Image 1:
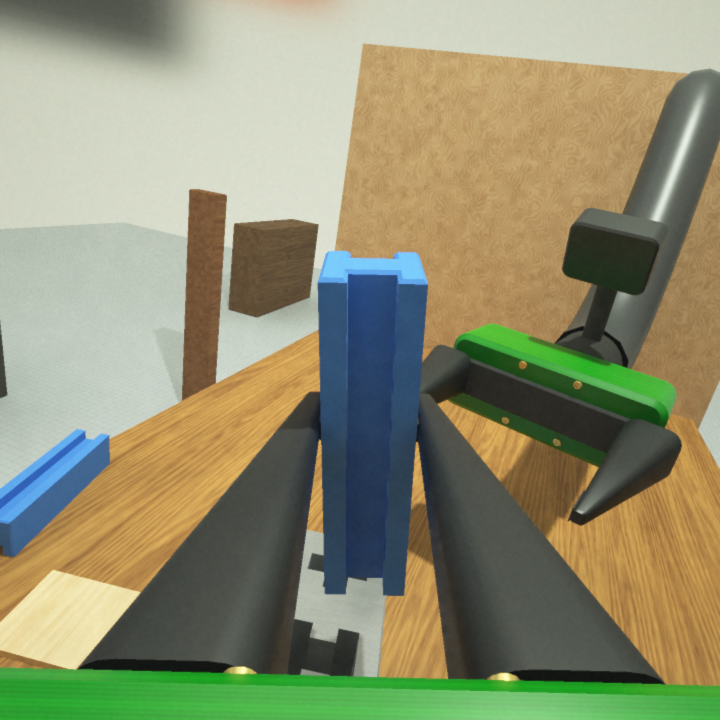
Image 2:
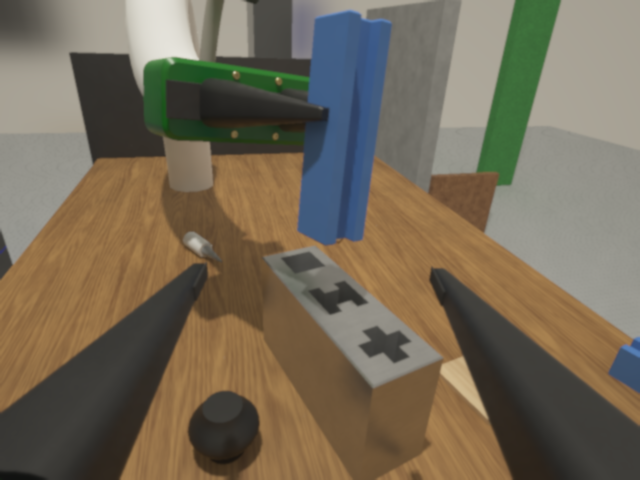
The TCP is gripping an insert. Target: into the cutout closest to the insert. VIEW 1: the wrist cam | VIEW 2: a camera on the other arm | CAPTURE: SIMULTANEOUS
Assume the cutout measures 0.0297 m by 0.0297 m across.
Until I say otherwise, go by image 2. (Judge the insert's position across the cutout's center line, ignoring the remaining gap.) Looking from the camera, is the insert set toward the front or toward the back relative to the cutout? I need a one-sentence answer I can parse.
It is set toward the front.

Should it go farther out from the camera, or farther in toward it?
Farther out from the camera, 7.8 mm.

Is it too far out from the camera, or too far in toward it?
Too far in toward the camera, 7.8 mm.

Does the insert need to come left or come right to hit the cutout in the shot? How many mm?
Right, 7.9 mm

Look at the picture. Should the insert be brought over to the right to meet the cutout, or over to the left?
right

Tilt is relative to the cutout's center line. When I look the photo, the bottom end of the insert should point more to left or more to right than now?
right

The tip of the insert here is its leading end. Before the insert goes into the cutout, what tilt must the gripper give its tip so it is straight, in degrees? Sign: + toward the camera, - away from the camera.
-9°

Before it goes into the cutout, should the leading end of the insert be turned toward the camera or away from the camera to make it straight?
away

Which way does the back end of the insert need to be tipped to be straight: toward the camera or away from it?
The back end needs to be tipped toward the camera.
